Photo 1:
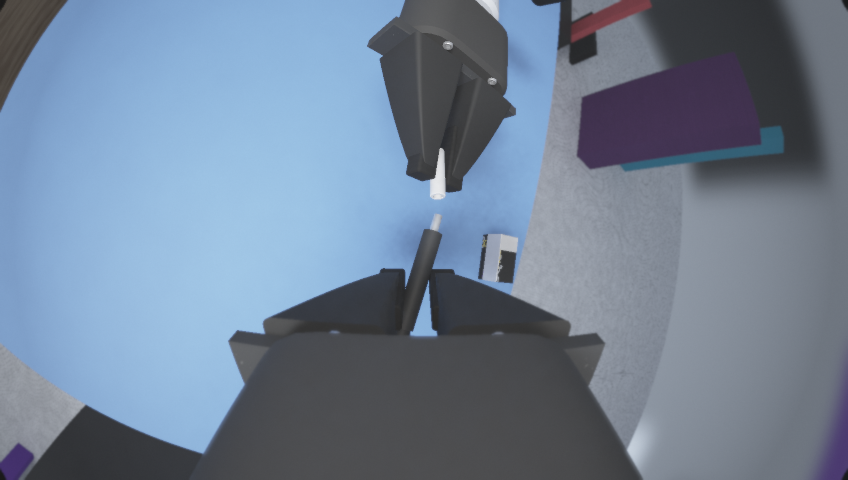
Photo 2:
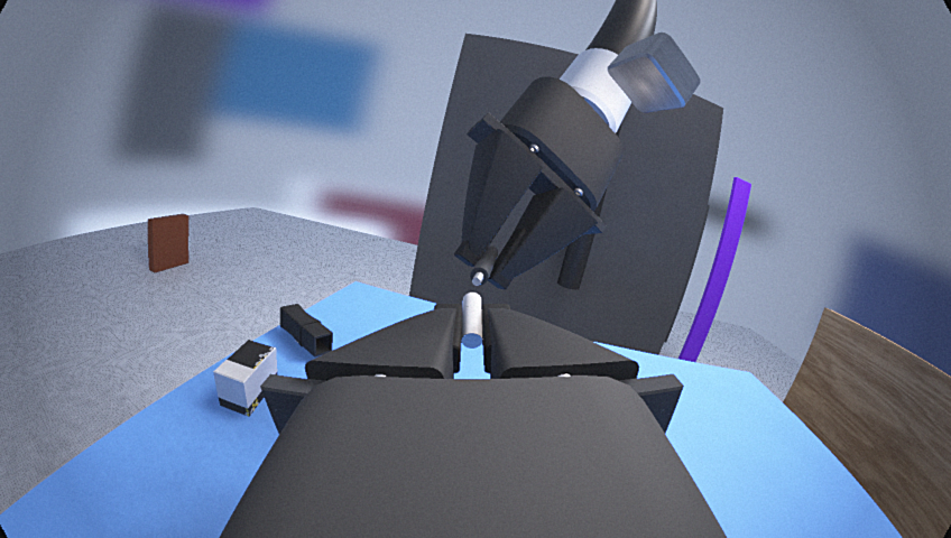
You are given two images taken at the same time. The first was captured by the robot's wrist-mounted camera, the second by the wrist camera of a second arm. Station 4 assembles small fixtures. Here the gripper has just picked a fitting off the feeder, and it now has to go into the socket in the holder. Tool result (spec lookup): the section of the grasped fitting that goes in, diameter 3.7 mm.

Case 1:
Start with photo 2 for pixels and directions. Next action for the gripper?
Swing the fitting's rear end 9° left and 15° closer to the camera, pivoting on its tip. Shift the fitting 1.9 mm left and 2.0 mm farther from the camera. Then guide it straight in.
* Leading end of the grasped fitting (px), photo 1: (438, 215)
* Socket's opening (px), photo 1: (437, 196)
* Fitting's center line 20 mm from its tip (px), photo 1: (424, 260)
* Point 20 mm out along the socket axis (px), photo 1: (438, 240)
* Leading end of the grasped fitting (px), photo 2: (476, 281)
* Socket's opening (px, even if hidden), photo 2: (471, 299)
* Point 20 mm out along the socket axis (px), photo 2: (471, 273)
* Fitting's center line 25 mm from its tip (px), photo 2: (484, 266)
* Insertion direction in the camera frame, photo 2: [0.01, 0.50, -0.87]
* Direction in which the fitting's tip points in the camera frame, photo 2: [-0.15, 0.25, -0.96]
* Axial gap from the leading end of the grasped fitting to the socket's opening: 10.0 mm
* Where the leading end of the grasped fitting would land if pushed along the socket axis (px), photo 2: (476, 295)
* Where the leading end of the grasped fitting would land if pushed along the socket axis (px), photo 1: (437, 193)
